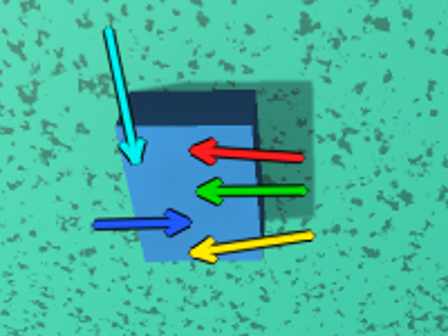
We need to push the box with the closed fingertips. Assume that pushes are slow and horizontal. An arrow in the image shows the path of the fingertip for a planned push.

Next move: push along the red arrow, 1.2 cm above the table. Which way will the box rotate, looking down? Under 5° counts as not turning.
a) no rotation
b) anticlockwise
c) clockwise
b
